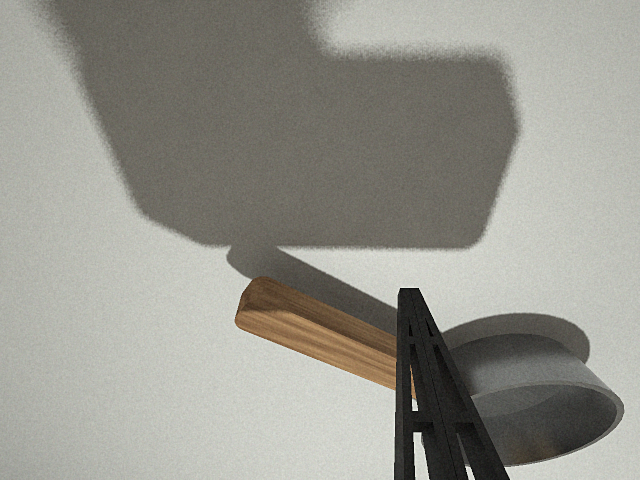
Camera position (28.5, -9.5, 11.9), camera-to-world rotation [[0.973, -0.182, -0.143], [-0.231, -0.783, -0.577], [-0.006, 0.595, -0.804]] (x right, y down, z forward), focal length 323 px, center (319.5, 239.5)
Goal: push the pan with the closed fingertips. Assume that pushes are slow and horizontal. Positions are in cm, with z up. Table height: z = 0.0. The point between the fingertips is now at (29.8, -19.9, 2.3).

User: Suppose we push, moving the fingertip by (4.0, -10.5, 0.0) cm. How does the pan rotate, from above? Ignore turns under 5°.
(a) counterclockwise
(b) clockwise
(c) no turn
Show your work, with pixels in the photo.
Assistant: The push goes from (408, 291) to (490, 403).
In the photo, it goes mostly down.
The center of mass is at (486, 390). Projected to the push's height, it's at (493, 408).
The push's line passes through the center of mass.
Pushing down, through the center of mass, slides it with almost no turn.
Answer: c

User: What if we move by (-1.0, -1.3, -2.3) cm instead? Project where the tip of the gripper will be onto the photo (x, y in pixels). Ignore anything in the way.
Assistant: (380, 279)

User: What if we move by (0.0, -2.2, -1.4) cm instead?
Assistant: (405, 301)
